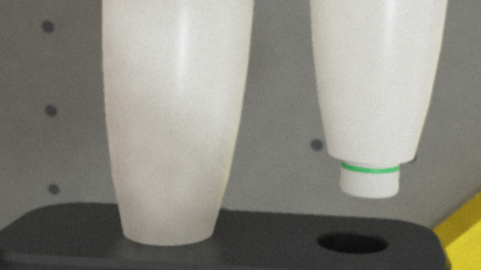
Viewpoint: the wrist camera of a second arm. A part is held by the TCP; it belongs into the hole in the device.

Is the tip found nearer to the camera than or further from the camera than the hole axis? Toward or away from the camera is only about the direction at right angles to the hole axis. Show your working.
Tip at (369, 190), hole at (352, 241)
Gap along the axis ≈ 6.0 mm
Pushed straight in, it lands at (367, 233)
Its miss has a component of 9.5 px further from the camera
Scale that way ≈ 2.24 px/mm
Offset = 9.5 / 2.24 = 4.2 mm
Answer: Further

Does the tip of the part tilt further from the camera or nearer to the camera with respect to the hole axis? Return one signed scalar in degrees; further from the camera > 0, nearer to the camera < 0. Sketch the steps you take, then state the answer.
If it were straight, the part would be seen about 76° from end-on
It's seen about 76° from end-on
Its back end leans 76 - 76 = 0°
Answer: 0
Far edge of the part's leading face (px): (369, 183)
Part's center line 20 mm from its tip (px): (375, 47)
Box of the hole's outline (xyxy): [318, 231, 386, 253]
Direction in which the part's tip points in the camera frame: [-0.05, 1.00, 0.01]
